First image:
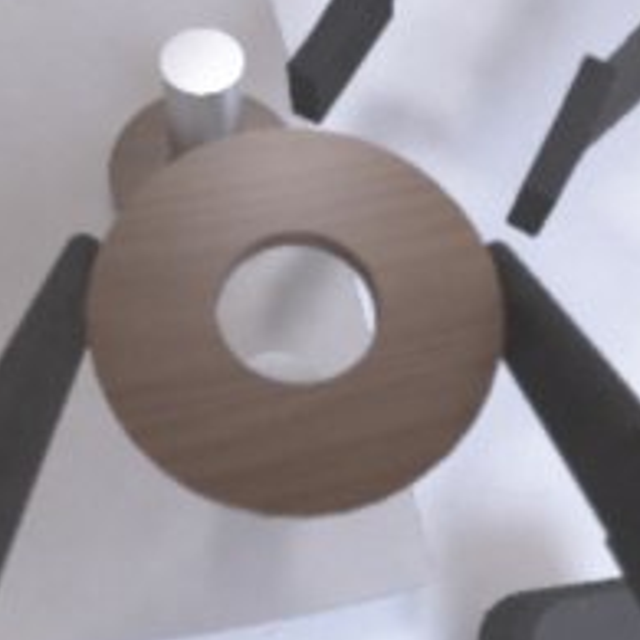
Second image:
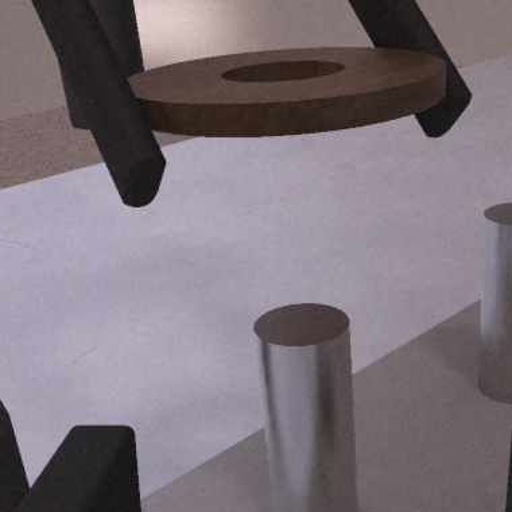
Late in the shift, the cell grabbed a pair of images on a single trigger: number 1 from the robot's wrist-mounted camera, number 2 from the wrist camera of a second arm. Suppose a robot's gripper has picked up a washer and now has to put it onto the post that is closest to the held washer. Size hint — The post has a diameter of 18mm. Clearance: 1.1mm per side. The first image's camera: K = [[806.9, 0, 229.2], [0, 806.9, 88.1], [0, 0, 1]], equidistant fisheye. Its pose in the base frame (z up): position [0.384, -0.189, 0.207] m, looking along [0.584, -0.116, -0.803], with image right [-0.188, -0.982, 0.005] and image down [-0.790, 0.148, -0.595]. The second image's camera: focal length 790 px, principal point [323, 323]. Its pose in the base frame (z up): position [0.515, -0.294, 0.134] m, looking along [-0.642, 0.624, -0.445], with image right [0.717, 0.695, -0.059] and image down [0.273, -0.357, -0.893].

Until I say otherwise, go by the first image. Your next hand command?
It's lined up and straight, so guide it straight on.
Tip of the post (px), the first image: [277, 401]
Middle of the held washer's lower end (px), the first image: [295, 316]
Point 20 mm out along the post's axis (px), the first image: [284, 368]
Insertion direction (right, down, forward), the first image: [0.00, 0.60, 0.80]
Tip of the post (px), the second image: [301, 323]
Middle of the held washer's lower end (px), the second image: [285, 99]
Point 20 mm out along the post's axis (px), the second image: [293, 222]
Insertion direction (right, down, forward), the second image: [0.06, 0.89, 0.45]
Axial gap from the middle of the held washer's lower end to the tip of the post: 0.041 m
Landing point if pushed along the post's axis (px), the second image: [303, 324]
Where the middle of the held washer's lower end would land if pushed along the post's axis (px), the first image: [277, 398]

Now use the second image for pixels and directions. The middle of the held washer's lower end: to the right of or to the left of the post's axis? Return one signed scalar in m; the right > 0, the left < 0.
0.000
